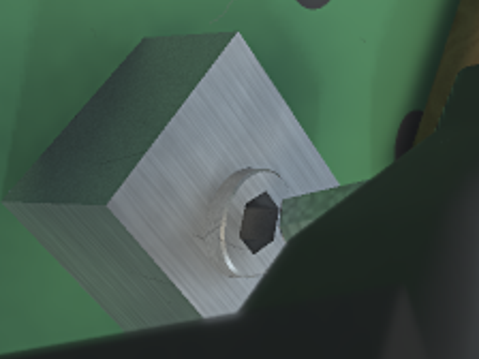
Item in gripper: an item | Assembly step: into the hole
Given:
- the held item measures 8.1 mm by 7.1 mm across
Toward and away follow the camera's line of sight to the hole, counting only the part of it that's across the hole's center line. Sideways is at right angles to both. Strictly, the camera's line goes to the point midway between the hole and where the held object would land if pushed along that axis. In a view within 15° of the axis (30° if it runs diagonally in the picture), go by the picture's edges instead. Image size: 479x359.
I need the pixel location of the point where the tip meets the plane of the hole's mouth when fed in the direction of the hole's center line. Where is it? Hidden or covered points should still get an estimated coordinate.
(264, 222)
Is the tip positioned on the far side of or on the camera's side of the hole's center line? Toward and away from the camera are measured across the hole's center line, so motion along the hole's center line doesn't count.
far side
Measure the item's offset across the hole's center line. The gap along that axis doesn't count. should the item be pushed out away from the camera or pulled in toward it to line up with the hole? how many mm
pulled in toward the camera, 1.1 mm
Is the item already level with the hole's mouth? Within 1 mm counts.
no
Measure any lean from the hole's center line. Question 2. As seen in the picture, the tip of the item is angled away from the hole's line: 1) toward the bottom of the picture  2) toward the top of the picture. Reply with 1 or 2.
1
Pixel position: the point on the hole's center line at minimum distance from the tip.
(284, 223)
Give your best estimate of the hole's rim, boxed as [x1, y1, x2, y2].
[239, 192, 278, 253]
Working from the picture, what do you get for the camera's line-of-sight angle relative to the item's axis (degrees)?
66°
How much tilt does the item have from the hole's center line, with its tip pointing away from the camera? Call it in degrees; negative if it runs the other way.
-14
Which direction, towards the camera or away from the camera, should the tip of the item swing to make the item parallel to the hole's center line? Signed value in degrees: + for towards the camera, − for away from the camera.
-14
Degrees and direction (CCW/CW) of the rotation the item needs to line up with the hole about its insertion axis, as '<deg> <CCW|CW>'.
17 CCW
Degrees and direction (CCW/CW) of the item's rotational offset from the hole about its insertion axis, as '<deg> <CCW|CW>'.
17 CW
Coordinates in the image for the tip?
(289, 223)
